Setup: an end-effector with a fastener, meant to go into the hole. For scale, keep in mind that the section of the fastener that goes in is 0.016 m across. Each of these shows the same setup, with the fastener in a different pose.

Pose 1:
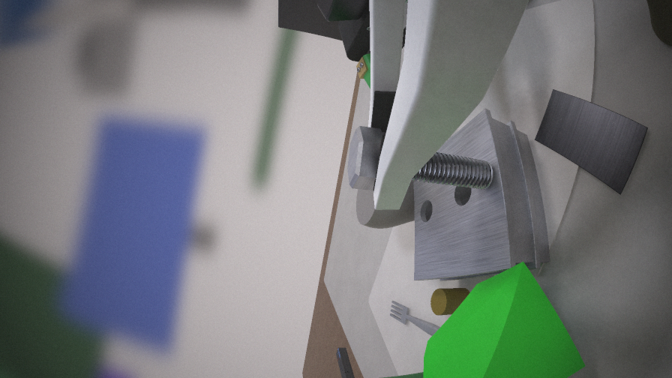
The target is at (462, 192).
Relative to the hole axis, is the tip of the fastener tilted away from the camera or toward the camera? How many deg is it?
5° toward

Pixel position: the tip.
(484, 175)

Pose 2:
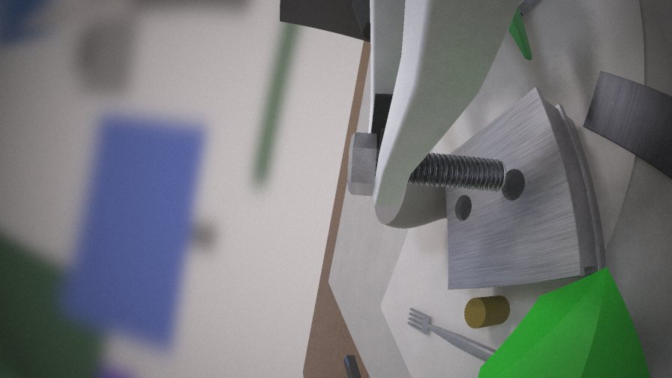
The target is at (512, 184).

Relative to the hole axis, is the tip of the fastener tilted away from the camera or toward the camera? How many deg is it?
17° toward

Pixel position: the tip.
(499, 175)

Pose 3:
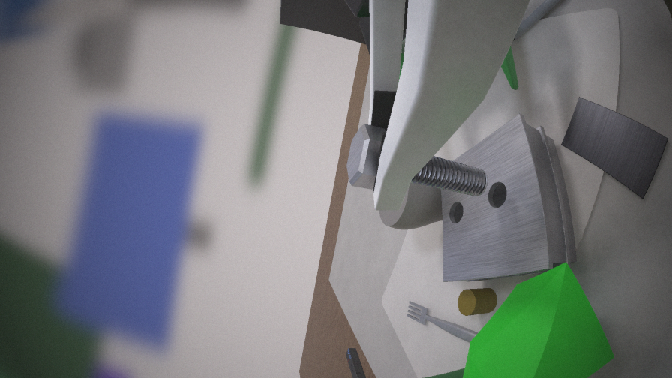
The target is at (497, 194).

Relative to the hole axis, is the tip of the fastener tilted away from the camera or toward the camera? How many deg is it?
1° toward

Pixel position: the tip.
(478, 183)

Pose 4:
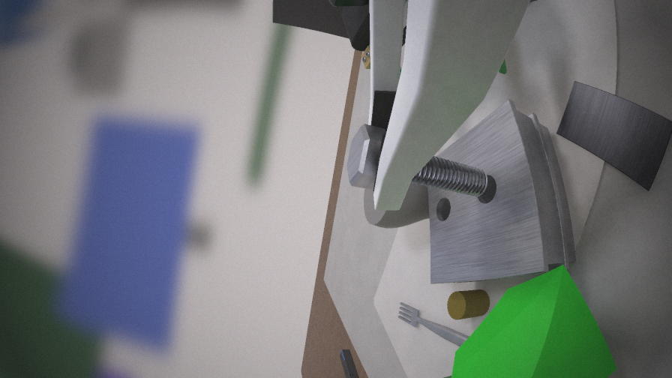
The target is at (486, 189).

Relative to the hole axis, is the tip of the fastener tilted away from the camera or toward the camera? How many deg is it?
1° toward

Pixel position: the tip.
(478, 183)

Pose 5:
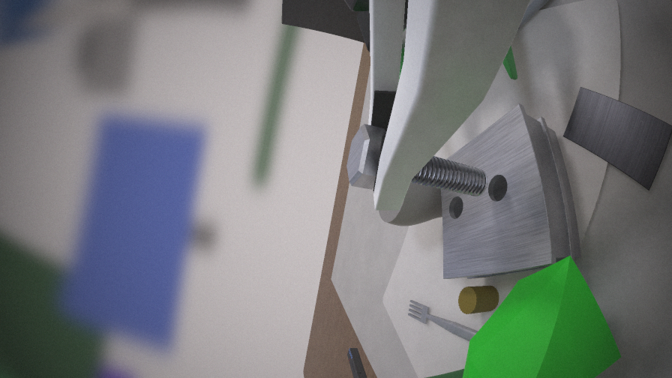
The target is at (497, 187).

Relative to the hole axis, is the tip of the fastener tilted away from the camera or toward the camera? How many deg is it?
0°

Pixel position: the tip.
(478, 183)

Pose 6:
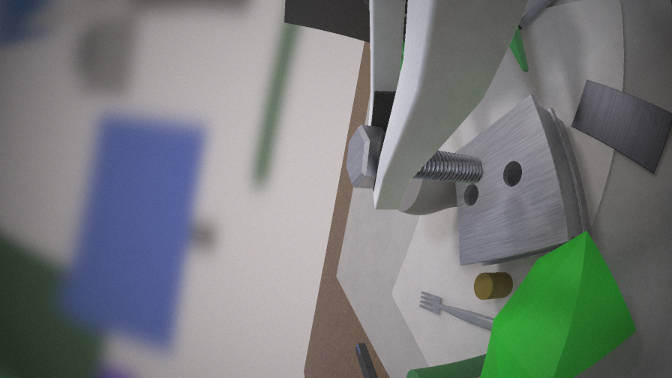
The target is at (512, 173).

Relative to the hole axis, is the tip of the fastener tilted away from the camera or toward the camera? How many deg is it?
4° away

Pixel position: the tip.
(475, 170)

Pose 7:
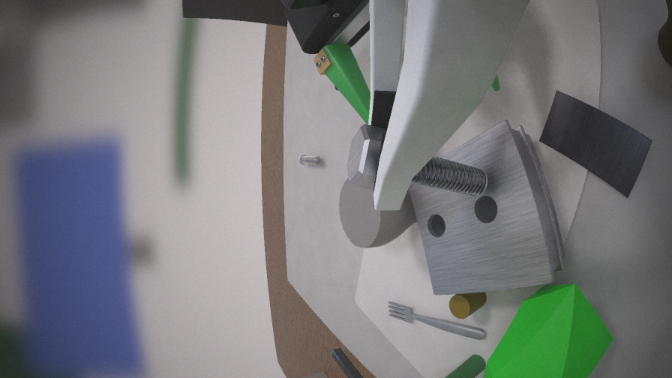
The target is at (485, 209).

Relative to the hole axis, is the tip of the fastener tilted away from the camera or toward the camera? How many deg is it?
15° toward

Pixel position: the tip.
(478, 183)

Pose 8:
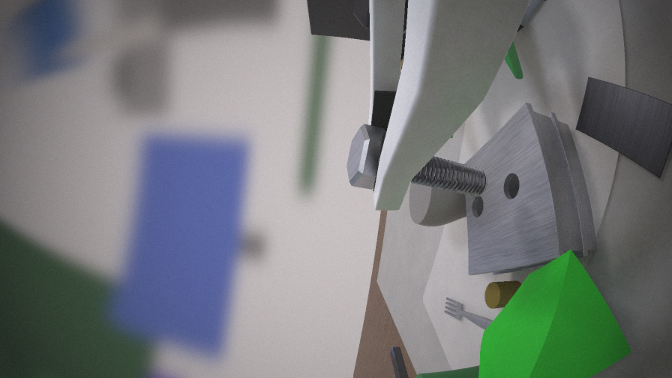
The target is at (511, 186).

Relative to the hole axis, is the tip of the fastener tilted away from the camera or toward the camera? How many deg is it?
10° away

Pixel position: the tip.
(478, 183)
